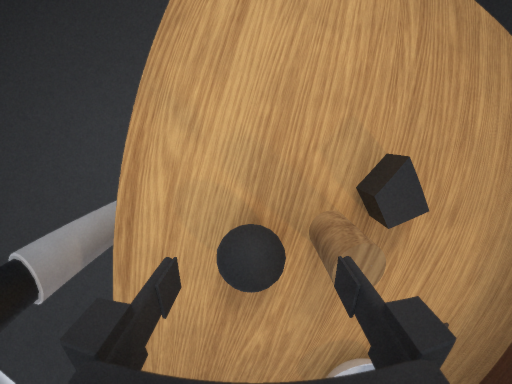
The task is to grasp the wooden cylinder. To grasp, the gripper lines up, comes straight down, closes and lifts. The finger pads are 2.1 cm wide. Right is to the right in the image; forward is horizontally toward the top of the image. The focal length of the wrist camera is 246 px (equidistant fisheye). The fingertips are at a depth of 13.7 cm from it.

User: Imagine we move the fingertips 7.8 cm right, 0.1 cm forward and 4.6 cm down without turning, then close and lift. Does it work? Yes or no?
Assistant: Yes
